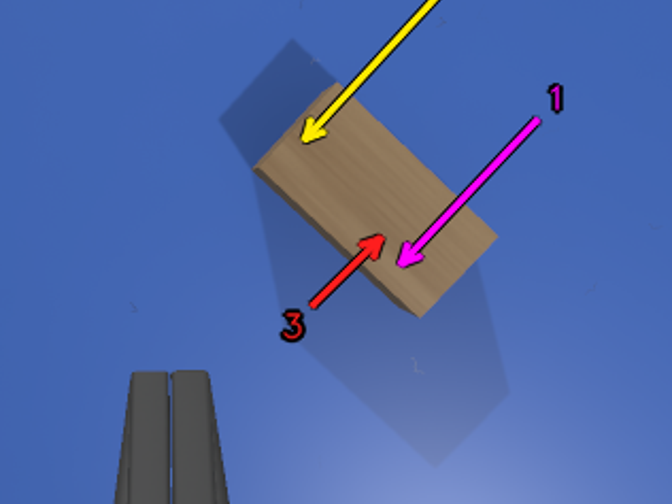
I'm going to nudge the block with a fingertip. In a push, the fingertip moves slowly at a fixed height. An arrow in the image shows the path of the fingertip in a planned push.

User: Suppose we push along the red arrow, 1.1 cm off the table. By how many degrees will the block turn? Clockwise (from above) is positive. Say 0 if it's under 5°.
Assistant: -23
